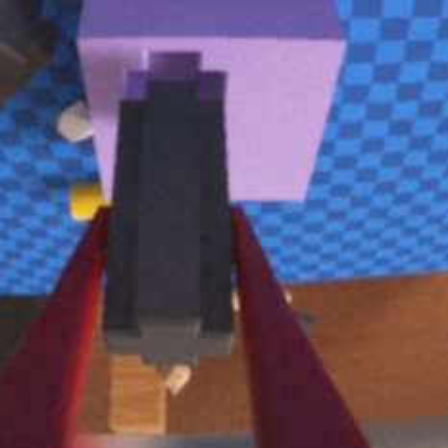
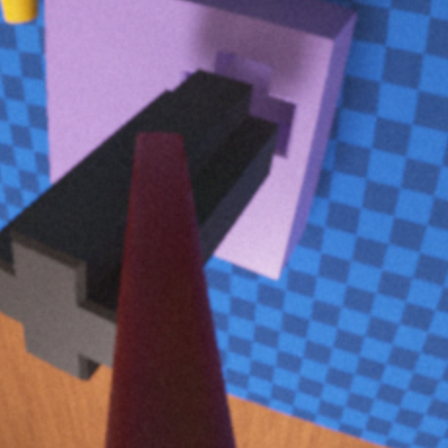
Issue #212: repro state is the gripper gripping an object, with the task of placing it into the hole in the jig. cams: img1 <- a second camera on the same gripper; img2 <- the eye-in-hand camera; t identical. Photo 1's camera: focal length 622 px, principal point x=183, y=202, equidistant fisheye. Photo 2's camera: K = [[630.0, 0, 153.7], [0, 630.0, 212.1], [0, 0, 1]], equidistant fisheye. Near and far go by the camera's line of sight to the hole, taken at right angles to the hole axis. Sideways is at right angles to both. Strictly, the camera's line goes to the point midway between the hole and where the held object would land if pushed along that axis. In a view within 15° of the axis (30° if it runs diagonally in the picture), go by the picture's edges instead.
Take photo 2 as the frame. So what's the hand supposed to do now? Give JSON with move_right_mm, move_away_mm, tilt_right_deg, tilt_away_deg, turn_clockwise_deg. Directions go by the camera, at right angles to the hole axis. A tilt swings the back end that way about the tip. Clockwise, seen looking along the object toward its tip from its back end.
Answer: {"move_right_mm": 0.0, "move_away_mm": 0.0, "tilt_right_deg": 0, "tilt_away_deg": 0, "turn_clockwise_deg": 0}
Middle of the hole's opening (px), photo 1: x=172, y=90
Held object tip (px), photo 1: x=172, y=113
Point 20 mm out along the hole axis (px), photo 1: x=172, y=139
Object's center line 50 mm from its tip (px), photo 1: x=169, y=260
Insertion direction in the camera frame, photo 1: [0.00, -0.83, 0.56]
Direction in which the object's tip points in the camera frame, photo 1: [0.00, -0.83, 0.55]
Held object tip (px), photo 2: x=220, y=128
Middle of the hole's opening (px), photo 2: x=234, y=112
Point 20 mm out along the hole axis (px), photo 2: x=203, y=146
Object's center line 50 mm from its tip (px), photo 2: x=118, y=239
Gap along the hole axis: 10 mm
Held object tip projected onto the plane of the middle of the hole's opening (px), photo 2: x=234, y=112
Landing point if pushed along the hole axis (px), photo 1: x=172, y=90
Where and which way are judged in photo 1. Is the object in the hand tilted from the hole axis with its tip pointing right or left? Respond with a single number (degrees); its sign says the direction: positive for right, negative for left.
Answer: 0.2
